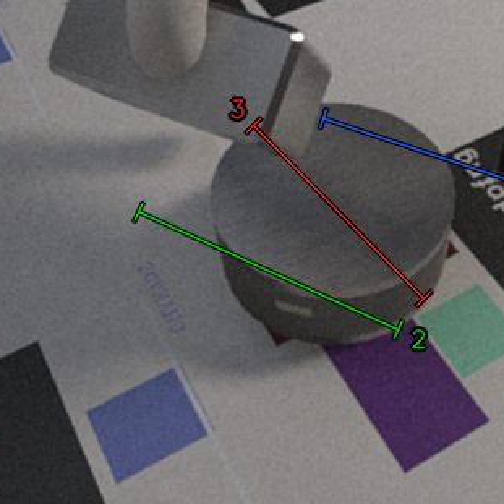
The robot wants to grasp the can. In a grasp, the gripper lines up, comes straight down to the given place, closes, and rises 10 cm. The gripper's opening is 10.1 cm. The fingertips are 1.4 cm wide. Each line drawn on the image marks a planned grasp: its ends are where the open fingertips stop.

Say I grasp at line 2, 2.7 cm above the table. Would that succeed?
No.
